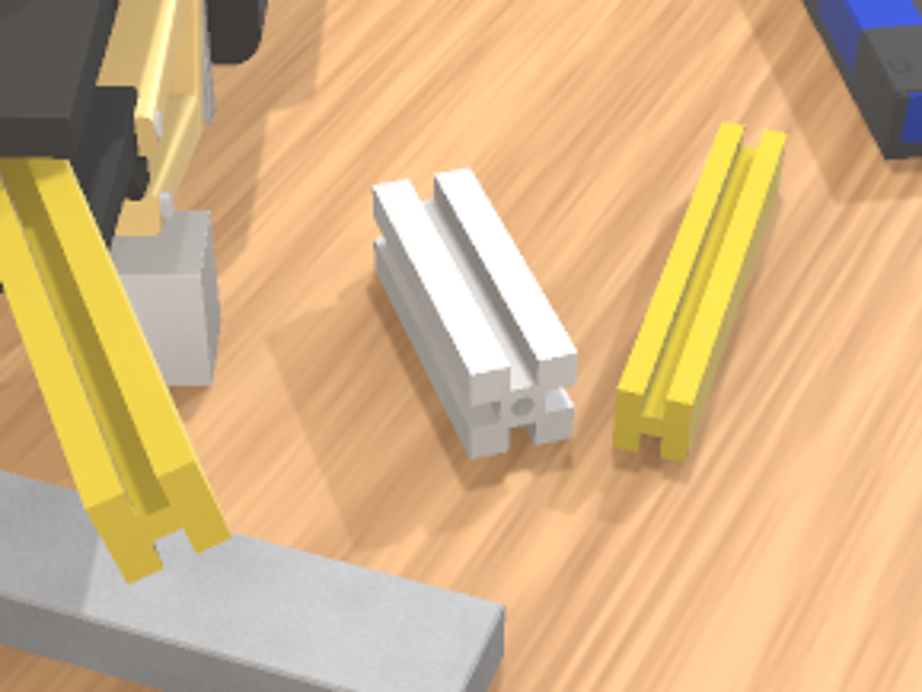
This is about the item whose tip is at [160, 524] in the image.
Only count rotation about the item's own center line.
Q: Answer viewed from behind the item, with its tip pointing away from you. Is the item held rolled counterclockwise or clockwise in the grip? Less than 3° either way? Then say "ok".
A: Clockwise
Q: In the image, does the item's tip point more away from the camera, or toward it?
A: Toward
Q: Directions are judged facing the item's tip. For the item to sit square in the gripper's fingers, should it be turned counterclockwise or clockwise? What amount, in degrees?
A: Clockwise, 14°
